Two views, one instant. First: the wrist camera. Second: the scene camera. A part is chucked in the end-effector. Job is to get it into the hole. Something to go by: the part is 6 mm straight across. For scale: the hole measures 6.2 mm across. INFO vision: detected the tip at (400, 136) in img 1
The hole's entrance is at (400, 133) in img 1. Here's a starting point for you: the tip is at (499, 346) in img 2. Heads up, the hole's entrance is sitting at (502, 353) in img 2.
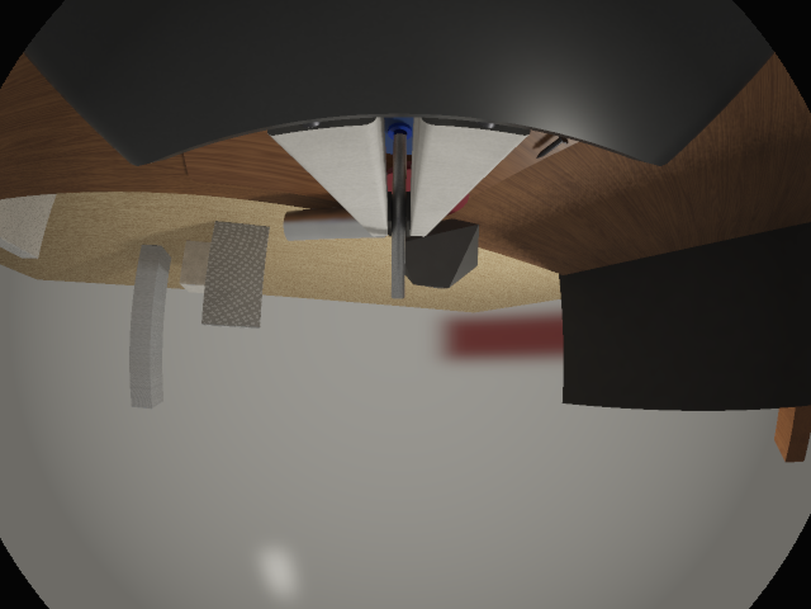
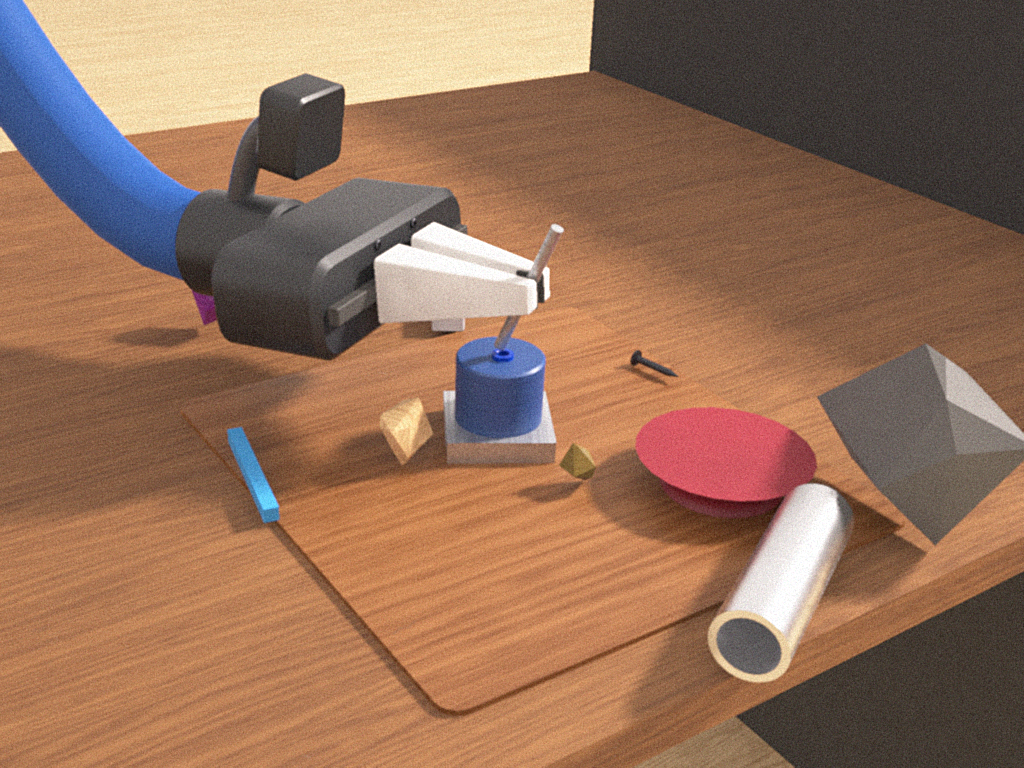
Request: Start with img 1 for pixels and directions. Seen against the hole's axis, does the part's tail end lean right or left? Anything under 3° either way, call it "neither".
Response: neither

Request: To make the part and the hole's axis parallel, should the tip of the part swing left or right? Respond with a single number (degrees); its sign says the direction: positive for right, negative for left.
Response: -1

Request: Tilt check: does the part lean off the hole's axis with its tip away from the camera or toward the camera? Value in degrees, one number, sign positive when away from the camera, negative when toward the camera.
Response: -22

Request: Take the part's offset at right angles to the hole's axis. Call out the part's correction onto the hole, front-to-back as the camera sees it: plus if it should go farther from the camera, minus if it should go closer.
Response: +2.0 mm

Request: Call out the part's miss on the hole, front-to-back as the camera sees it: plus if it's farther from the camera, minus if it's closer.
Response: -2.0 mm
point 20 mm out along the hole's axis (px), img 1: (400, 167)
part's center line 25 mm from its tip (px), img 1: (399, 189)
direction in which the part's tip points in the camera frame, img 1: [0.01, -0.97, -0.26]
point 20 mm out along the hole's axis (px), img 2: (504, 316)
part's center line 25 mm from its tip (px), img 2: (518, 307)
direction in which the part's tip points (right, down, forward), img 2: [-0.37, 0.72, 0.58]
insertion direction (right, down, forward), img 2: [-0.04, 0.88, 0.47]
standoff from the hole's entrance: 3.3 mm
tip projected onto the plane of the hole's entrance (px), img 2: (499, 352)
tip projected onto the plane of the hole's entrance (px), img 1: (400, 131)
